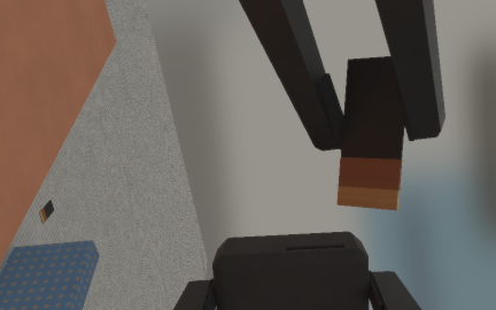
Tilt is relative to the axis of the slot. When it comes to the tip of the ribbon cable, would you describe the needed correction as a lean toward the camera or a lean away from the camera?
Away

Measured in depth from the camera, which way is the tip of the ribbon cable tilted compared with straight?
Toward the camera

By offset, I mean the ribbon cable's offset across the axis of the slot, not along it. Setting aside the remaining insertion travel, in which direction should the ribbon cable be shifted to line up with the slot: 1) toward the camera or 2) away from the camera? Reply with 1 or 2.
2

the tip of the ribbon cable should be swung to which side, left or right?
right

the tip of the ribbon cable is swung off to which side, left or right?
left

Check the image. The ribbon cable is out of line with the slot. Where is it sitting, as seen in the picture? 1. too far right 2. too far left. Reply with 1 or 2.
1

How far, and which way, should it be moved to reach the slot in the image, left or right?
11.2 mm left

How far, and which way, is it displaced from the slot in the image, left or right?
11.2 mm right
